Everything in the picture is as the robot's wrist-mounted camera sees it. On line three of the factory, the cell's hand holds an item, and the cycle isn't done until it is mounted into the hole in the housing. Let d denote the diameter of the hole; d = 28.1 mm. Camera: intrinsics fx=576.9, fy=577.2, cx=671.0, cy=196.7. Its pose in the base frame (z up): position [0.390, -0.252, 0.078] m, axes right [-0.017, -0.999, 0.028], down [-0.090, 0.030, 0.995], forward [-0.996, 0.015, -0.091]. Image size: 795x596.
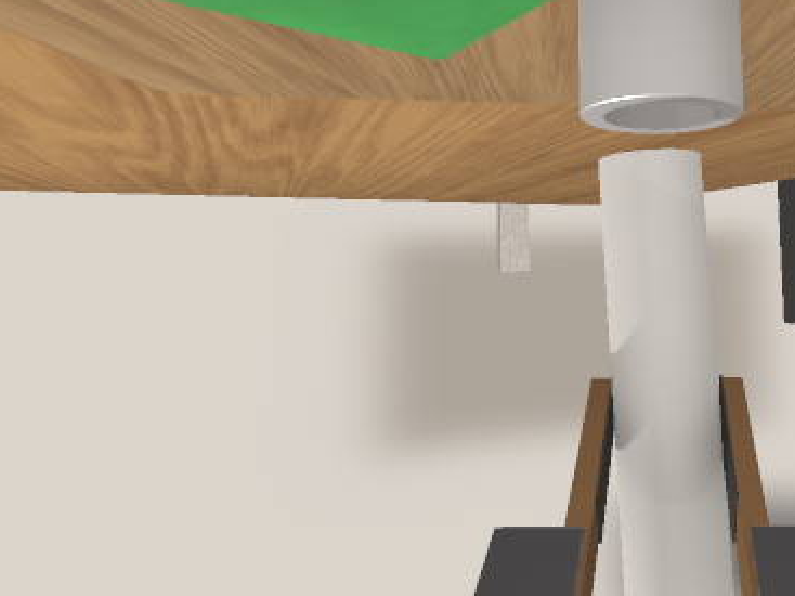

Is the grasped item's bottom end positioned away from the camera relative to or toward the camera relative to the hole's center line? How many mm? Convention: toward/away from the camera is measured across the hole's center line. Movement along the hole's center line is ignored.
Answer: Unclear from this view: somewhere between 9.0 mm toward and 2.0 mm away. I'd look again from closer, or from another side.
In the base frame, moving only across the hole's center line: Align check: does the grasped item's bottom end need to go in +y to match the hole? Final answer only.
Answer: No
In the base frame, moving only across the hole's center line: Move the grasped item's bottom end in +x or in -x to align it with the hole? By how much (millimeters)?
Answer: Can't tell exactly from this view: probably between 6.0 mm -x and 4.0 mm +x. I'd look again from closer, or from another side.
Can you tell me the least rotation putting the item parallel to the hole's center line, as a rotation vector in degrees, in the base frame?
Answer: [-2, 0, 0]
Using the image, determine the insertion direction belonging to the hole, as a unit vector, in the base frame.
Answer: [0.00, 0.00, -1.00]
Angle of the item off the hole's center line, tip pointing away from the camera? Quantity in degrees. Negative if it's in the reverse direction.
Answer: 0
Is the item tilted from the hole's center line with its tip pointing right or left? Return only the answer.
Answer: Left
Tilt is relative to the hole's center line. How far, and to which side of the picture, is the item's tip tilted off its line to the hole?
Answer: 2° to the left
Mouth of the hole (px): (661, 117)
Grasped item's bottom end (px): (649, 158)
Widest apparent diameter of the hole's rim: 117 px
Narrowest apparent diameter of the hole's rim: 27 px
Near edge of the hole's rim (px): (662, 102)
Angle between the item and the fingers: 63 deg
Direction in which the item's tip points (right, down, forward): [-0.07, -0.99, 0.09]
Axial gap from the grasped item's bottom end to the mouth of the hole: 10.6 mm
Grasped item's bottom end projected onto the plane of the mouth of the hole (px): (648, 113)
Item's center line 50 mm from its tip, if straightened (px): (655, 379)
